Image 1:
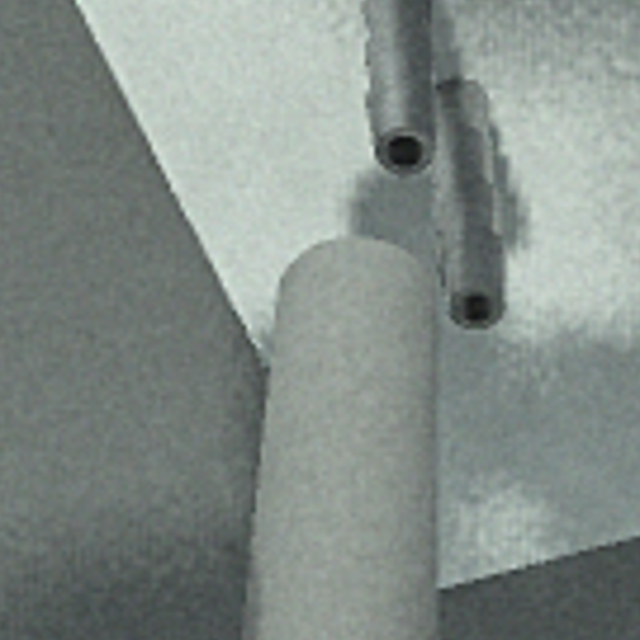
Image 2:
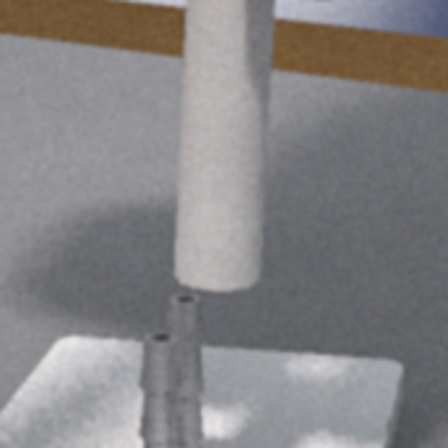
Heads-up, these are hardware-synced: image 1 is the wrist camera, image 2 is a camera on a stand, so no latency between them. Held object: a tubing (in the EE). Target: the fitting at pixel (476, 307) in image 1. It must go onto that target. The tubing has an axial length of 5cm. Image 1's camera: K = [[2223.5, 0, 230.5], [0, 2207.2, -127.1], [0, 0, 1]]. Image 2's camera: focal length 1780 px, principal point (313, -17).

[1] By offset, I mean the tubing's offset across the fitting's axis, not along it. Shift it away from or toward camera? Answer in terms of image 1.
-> Away

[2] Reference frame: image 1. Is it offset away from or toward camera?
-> Toward

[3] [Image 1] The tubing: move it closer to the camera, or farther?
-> Farther

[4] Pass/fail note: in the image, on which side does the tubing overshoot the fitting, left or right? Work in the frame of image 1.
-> Left

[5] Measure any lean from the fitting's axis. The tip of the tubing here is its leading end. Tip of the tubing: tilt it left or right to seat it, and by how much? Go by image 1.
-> Left by 2°

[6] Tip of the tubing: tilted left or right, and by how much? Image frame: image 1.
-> Right by 2°

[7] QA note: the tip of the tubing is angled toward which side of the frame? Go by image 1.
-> Right
